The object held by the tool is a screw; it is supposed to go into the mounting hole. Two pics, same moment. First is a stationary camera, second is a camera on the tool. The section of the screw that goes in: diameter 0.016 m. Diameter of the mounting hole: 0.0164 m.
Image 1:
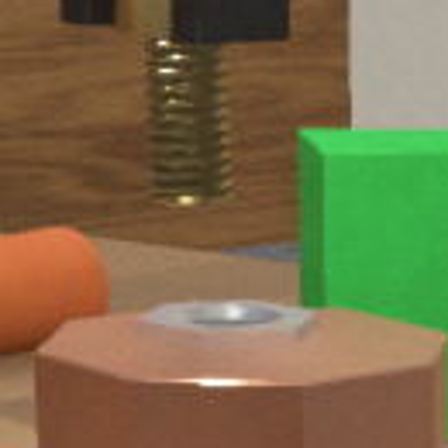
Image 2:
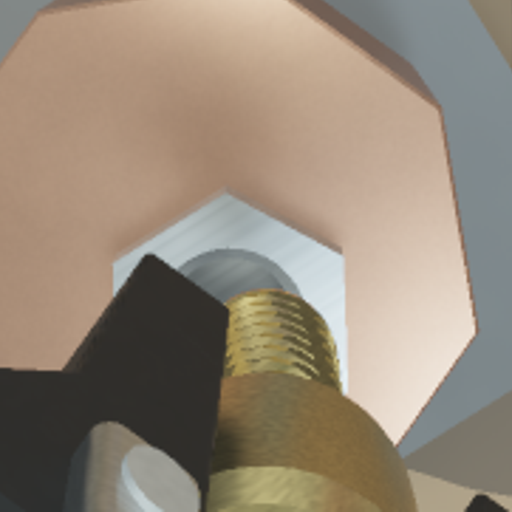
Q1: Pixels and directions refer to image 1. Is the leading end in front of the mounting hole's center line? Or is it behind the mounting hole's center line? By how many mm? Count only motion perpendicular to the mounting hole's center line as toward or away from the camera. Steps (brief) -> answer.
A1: Image 1: leading end at (190, 199), mounting hole at (228, 315)
Image 2: leading end at (266, 357), mounting hole at (229, 327)
Let g be the gap along the axis, d the offset away from image 1's camera, and s the offset to the right in image 1
s ≈ -6.5 mm
In image 1 it looks 20.8 mm out along the axis: 0.98 g + 0.18 d = 20.8
In image 2 it looks 2.7 mm out along the axis: 0.4 g + 0.85 d + 0.36 s = 2.7
Solving: g = 22.0 mm, d = -4.4 mm
So: 4.4 mm in front
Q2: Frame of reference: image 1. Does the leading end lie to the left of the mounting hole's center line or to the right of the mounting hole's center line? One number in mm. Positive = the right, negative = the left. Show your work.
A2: Leading end at (190, 199), mounting hole at (228, 315)
Gap along the axis ≈ 21.9 mm
Pushed straight in, it lands at (193, 319)
Its miss has a component of 35.2 px to the left
Scale that way ≈ 5.43 px/mm
Offset = 35.2 / 5.43 = 6.5 mm
So: -6.5
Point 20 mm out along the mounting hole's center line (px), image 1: (226, 206)
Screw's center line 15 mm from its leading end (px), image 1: (188, 115)
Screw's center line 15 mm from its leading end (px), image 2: (266, 430)
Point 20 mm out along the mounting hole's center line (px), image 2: (223, 405)
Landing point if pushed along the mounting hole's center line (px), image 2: (267, 279)
